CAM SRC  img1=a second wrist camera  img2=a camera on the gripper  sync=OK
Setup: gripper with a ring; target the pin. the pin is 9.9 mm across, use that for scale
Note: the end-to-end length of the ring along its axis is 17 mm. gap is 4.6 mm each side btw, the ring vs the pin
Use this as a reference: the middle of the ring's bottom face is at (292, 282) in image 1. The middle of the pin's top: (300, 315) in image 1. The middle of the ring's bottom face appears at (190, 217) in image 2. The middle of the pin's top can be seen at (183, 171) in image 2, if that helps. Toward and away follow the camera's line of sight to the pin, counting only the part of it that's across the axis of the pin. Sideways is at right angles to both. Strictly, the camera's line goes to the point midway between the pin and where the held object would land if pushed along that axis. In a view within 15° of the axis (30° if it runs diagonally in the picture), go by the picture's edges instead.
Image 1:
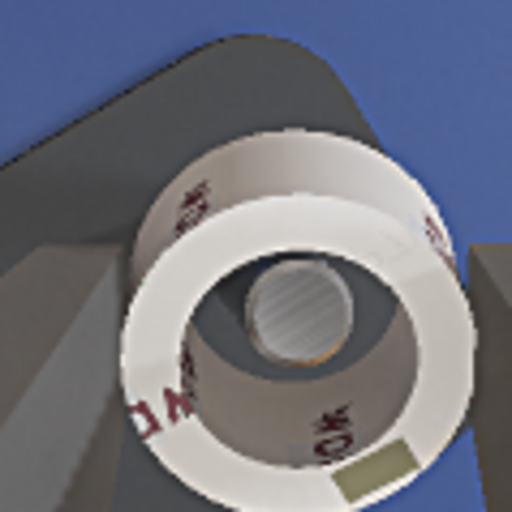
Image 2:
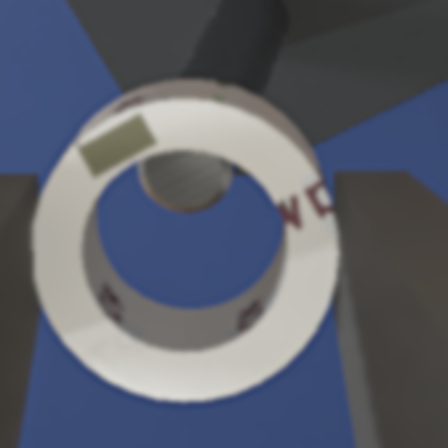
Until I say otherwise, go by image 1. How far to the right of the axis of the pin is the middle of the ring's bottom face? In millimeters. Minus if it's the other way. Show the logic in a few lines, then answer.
Leading end at (292, 282), pin at (300, 315)
Gap along the axis ≈ 3.6 mm
Pushed straight on, it lands at (286, 276)
Its miss has a component of 14.4 px left
Scale that way ≈ 11.12 px/mm
Offset = 14.4 / 11.12 = 1.3 mm
Answer: -1.3

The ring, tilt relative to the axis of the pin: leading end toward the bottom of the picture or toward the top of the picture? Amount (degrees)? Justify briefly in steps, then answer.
Leading end at (292, 282)
10 mm back along its center line: (296, 327)
If it were straight, that would be at (312, 302)
The difference has a component of 25.3 px toward the bottom of the picture
At about 11.88 px/mm, that's 25.3 / 11.88 = 2.1 mm
Its tail end leans asin(2.1 / 10) = 12° that way, so its leading end points toward the top of the picture
Answer: up, 12°

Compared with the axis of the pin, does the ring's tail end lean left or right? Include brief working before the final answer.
Leading end at (292, 282)
10 mm back along its center line: (296, 327)
If it were straight, that would be at (312, 302)
The difference has a component of 15.0 px left
At about 11.98 px/mm, that's 15.0 / 11.98 = 1.3 mm
Its tail end leans asin(1.3 / 10) = 7° that way, so its leading end points right
Answer: left

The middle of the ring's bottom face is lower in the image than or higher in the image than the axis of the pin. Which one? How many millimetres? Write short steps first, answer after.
Leading end at (292, 282), pin at (300, 315)
Gap along the axis ≈ 3.6 mm
Pushed straight on, it lands at (286, 276)
Its miss has a component of 39.1 px toward the top of the picture
Scale that way ≈ 11.03 px/mm
Offset = 39.1 / 11.03 = 3.5 mm
Answer: higher, 3.5 mm

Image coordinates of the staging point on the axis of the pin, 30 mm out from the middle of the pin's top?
(366, 384)

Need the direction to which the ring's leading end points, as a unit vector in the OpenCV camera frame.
[-0.04, -0.32, 0.95]

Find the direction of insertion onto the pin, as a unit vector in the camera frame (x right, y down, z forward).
[-0.17, -0.10, 0.98]

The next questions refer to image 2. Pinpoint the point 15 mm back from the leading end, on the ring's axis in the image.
(185, 247)

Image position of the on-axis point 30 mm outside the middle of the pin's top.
(127, 296)

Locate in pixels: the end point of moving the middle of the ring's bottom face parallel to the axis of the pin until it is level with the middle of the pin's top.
(195, 204)
